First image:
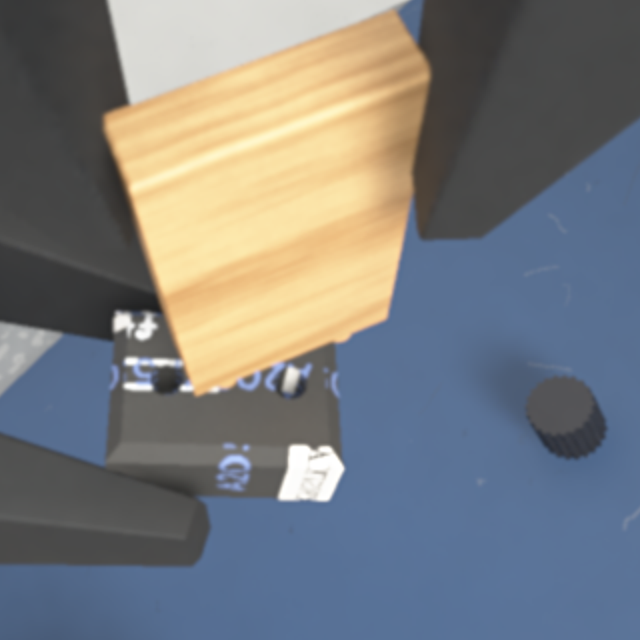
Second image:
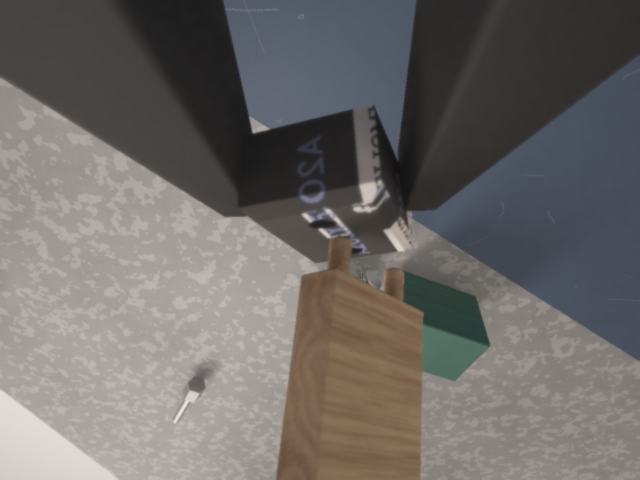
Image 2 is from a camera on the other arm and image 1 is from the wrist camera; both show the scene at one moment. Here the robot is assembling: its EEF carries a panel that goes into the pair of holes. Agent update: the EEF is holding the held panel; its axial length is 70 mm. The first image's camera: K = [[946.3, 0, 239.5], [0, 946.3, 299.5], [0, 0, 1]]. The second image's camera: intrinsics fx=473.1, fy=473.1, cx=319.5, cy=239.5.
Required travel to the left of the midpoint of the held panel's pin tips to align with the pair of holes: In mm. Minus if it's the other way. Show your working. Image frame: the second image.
Tip at (369, 255), pair of holes at (338, 238)
Gap along the axis ≈ 2.2 mm
Pushed straight in, it lands at (368, 246)
Its miss has a component of 29.3 px to the right
Scale that way ≈ 4.6 px/mm
Offset = 29.3 / 4.6 = 6.4 mm
=> 6.4
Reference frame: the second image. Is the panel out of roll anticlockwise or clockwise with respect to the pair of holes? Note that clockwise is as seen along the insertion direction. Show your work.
Across its tip, its midline runs from (361, 257) to (377, 253)
Matched to the pair of holes, that would run from (359, 256) to (379, 255)
So it's rolled about 22° anticlockwise
=> Anticlockwise
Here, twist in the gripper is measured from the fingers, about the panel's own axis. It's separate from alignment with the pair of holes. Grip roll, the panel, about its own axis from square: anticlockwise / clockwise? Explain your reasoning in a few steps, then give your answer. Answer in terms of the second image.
Across its tip, its midline runs from (361, 257) to (377, 253)
Square in the fingers, that would run from (359, 256) to (379, 255)
So it's rolled about 22° anticlockwise
=> Anticlockwise
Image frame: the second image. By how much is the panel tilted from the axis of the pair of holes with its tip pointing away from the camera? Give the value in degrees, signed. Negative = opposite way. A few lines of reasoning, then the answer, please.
If it were straight, the panel would be seen about 74° from end-on
It's seen about 68° from end-on
Its rear end leans 74 - 68 = 6° nearer to the camera, so its tip points further from the camera
=> 6
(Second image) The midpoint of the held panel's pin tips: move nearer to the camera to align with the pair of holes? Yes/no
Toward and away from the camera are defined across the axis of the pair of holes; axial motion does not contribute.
Yes
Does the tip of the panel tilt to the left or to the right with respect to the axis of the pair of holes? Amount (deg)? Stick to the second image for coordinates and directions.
Right, 8 degrees
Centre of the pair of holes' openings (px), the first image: (228, 381)
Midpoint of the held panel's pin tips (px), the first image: (281, 353)
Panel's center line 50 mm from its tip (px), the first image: (273, 197)
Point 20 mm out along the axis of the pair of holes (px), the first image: (238, 321)
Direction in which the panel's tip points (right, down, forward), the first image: [0.06, 0.41, 0.91]
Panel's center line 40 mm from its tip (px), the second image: (356, 450)
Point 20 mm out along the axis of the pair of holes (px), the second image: (345, 334)
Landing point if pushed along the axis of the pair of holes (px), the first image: (280, 359)
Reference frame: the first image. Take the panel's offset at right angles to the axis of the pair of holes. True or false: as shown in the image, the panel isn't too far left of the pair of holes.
True
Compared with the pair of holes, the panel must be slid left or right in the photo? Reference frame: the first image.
Left
